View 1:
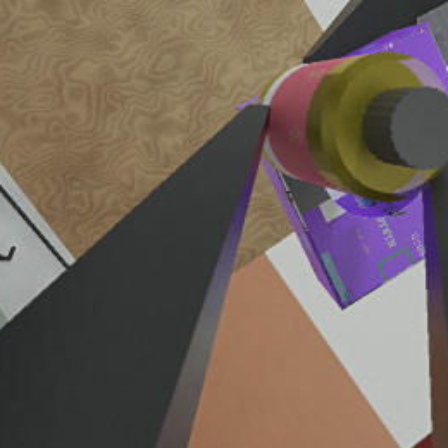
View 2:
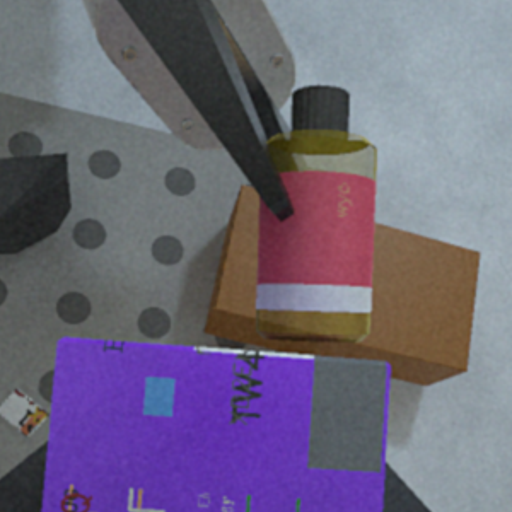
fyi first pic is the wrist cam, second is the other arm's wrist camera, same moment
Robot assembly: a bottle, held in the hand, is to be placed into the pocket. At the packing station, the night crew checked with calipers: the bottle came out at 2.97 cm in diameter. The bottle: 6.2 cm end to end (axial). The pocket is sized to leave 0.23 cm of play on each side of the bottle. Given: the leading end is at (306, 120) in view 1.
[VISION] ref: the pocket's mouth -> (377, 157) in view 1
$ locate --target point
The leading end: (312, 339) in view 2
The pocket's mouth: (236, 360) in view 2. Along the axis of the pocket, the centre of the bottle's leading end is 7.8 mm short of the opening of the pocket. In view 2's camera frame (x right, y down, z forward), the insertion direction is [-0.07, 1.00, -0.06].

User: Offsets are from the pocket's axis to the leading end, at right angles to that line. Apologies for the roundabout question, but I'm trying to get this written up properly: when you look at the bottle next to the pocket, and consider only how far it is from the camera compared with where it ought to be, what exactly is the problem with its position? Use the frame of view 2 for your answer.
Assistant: It's too far from the camera

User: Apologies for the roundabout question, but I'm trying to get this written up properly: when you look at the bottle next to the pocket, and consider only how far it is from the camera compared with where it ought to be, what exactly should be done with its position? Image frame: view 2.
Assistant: Move it closer to the camera

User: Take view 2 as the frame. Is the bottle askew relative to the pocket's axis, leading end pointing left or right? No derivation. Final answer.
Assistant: right

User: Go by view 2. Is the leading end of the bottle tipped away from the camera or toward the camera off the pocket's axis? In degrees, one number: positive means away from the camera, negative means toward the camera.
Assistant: 8

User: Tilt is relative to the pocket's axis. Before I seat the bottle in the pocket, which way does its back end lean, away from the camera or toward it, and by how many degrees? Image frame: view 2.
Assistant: Toward the camera, by 8 degrees.
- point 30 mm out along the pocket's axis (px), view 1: (415, 169)
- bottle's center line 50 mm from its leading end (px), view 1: (395, 126)
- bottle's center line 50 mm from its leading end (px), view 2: (319, 143)
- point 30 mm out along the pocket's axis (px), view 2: (245, 234)
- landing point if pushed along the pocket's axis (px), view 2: (310, 368)
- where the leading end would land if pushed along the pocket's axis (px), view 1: (300, 119)
